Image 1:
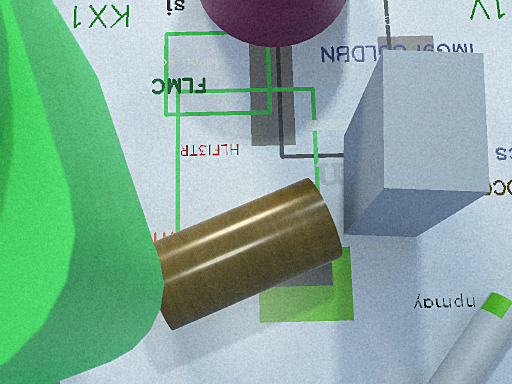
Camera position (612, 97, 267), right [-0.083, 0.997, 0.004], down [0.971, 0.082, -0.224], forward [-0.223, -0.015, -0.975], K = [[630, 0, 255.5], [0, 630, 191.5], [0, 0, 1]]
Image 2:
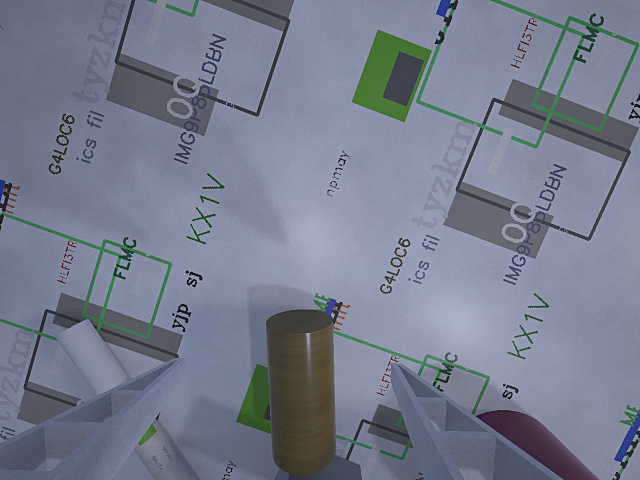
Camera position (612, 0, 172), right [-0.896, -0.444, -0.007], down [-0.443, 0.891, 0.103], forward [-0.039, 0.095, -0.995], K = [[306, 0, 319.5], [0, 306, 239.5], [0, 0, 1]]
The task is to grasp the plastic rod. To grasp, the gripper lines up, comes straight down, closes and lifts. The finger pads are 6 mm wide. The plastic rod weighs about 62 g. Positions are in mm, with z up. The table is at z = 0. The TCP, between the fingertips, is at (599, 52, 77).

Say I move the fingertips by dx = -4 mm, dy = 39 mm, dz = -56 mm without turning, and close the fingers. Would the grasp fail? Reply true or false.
false

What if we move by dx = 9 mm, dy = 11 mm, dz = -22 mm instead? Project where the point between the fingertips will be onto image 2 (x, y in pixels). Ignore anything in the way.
(261, 355)

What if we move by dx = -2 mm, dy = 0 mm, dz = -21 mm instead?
(298, 344)

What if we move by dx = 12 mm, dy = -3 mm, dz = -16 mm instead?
(266, 327)

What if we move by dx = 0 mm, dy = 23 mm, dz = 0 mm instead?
(258, 427)

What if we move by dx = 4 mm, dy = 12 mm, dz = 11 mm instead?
(252, 417)

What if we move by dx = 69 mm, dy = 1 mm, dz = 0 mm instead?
(90, 277)

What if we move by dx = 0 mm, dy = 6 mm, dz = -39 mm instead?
(291, 336)
